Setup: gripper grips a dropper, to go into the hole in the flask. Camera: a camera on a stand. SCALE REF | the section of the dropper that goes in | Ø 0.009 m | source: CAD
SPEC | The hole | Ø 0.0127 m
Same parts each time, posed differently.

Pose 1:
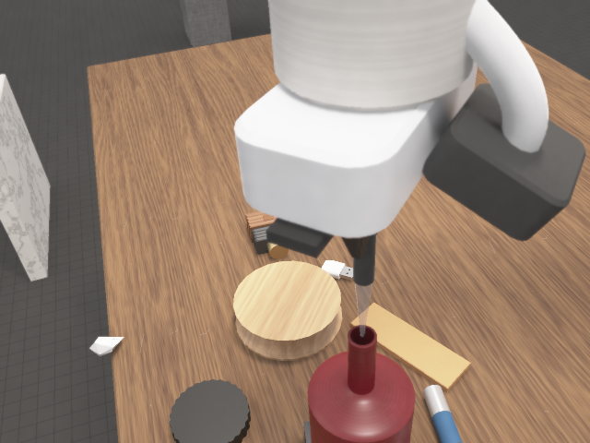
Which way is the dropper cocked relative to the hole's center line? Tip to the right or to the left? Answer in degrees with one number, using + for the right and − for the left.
0
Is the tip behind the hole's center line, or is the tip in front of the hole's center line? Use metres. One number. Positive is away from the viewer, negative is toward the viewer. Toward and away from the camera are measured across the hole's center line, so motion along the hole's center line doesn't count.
0.0000
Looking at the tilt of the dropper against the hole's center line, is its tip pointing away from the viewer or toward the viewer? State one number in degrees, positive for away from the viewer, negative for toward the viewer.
0

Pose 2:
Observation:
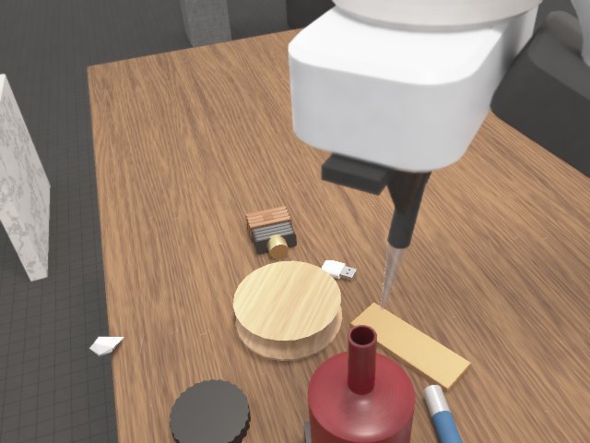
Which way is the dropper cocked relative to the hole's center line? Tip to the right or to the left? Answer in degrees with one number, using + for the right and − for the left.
-8
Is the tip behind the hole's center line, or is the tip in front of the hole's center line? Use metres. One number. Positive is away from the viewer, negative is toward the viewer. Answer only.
-0.0043
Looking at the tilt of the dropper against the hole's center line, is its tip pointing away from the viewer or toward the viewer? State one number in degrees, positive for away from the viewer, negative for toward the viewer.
-4

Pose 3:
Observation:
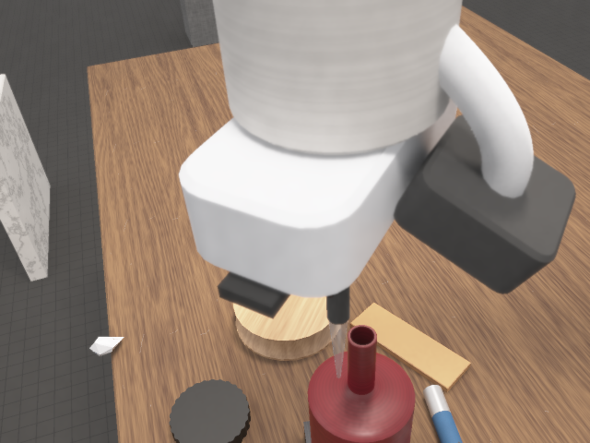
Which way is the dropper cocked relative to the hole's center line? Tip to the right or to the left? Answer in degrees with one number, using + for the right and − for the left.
0
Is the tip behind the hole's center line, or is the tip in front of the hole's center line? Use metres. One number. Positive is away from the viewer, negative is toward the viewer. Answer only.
-0.0281
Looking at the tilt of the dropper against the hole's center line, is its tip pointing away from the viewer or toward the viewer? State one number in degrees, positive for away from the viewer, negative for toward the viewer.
-2

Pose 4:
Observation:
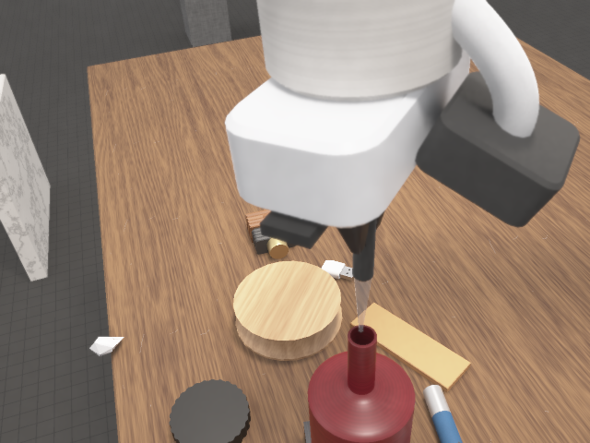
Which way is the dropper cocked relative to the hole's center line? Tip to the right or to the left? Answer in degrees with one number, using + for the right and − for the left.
-1
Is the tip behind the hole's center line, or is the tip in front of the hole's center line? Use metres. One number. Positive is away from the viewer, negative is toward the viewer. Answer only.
0.0015
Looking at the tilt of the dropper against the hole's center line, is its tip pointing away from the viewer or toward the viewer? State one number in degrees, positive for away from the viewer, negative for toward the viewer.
0
